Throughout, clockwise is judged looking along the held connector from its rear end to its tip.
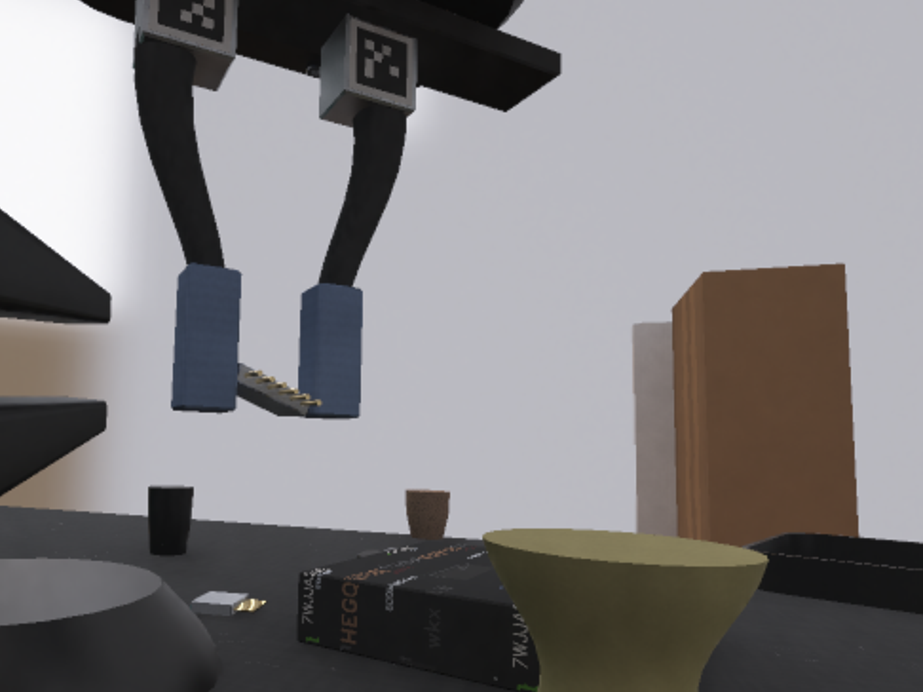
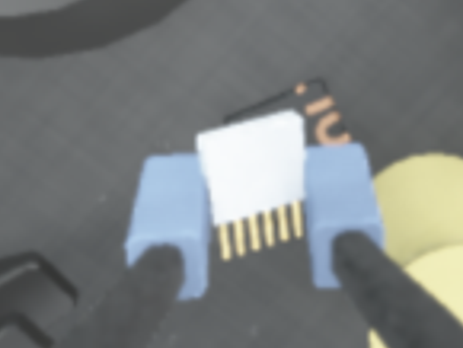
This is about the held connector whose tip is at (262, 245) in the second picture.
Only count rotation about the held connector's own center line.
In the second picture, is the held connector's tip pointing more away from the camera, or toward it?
Away
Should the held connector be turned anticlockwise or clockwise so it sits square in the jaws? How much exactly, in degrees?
Clockwise, 21°
